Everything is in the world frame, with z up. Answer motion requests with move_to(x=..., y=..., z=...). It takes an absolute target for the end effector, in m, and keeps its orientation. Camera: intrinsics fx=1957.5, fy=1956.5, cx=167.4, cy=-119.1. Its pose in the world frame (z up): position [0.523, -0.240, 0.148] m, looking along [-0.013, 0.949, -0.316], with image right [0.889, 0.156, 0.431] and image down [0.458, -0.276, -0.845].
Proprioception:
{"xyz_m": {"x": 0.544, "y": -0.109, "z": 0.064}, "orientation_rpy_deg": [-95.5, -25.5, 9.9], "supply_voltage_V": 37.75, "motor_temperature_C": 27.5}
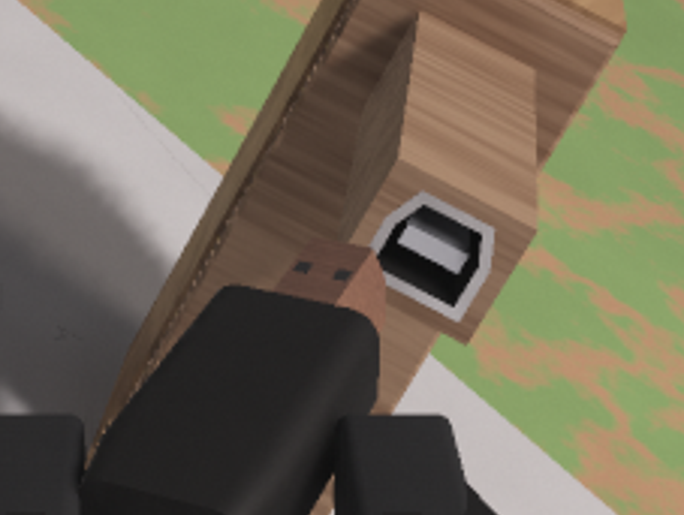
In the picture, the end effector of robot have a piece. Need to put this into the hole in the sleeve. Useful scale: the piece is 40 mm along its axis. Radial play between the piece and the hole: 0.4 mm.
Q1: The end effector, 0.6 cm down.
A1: move_to(x=0.544, y=-0.109, z=0.058)
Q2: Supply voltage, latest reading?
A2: 37.75 V
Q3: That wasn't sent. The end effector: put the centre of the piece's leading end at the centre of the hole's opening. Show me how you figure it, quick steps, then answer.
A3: Now at {"x": 0.544, "y": -0.109, "z": 0.064}
Move by {"x": 0.008, "y": 0.012, "z": 0.001}
x: 0.544 + 0.008 = 0.552
y: -0.109 + 0.012 = -0.097
z: 0.064 + 0.001 = 0.065
=> move_to(x=0.552, y=-0.097, z=0.065)
